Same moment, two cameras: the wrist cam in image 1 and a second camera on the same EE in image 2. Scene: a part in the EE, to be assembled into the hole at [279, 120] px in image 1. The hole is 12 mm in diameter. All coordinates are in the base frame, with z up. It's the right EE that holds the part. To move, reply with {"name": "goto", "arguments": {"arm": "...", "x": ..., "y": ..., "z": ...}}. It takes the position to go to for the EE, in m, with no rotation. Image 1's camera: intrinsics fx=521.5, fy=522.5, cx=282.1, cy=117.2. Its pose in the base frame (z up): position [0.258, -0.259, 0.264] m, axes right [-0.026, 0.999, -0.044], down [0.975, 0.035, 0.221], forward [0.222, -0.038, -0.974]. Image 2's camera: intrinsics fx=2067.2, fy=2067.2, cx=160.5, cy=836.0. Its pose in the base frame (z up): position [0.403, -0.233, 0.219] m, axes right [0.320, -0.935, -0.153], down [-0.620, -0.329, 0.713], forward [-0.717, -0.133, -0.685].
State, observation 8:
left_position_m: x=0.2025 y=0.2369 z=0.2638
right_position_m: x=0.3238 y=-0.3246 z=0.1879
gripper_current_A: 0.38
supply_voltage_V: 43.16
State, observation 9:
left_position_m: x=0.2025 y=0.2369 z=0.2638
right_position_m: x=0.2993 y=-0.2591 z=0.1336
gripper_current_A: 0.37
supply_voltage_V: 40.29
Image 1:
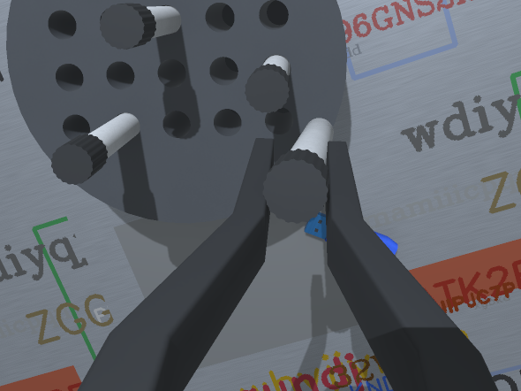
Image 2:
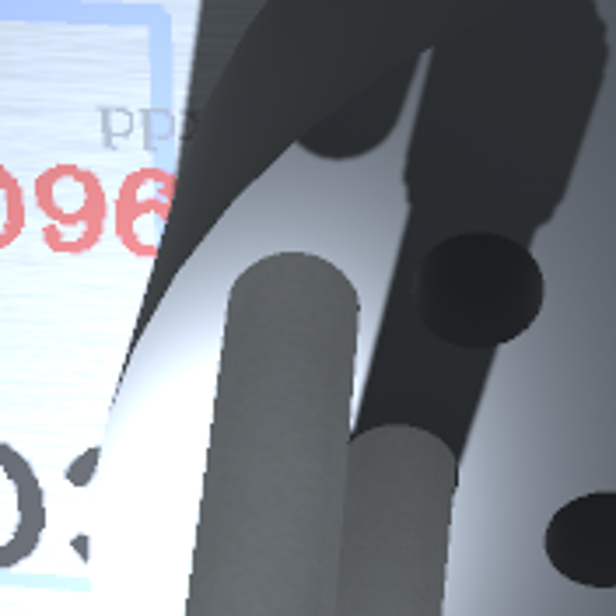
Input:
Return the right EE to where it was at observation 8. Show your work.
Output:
Now at x=0.2993 y=-0.2591 z=0.1336
Move by x=0.0245 y=-0.0655 z=0.0543
x: 0.2993 + 0.0245 = 0.3238
y: -0.2591 - 0.0655 = -0.3246
z: 0.1336 + 0.0543 = 0.1879
So: {"name": "goto", "arguments": {"arm": "right", "x": 0.3238, "y": -0.3246, "z": 0.1879}}

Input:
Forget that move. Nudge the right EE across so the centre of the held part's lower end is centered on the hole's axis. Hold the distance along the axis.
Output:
{"name": "goto", "arguments": {"arm": "right", "x": 0.2986, "y": -0.2758, "z": 0.1336}}

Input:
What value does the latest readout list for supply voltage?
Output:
40.29 V

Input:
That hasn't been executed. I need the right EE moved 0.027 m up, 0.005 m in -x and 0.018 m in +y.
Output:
{"name": "goto", "arguments": {"arm": "right", "x": 0.2943, "y": -0.2411, "z": 0.1606}}
